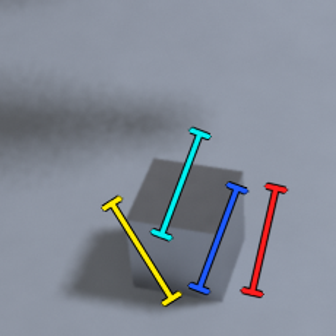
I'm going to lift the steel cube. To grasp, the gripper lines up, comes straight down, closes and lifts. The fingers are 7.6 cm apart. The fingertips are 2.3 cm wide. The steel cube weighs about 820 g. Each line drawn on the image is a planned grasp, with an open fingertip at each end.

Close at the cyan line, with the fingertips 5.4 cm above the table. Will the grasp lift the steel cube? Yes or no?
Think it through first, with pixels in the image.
Open fingertips: (161, 234) and (200, 133)
Way in: clear.
Between the pads: nothing. They close 0.6 cm short of it.
Answer: No
